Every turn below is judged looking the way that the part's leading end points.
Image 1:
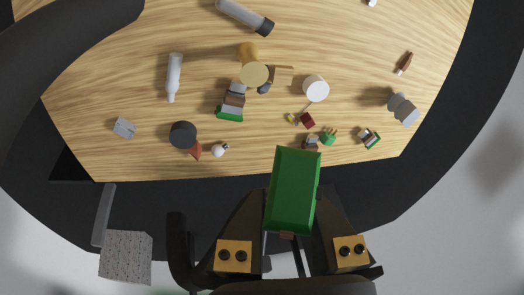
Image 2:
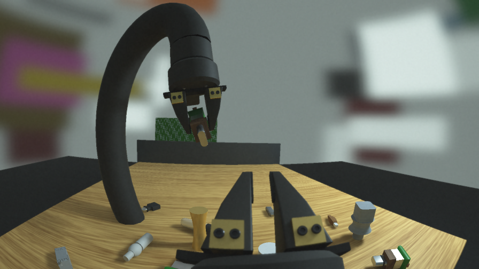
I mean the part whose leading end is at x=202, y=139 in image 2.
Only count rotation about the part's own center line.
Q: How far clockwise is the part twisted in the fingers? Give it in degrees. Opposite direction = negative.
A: +9.9
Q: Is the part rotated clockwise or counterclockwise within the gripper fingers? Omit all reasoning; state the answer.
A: clockwise
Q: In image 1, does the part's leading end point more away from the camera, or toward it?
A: away
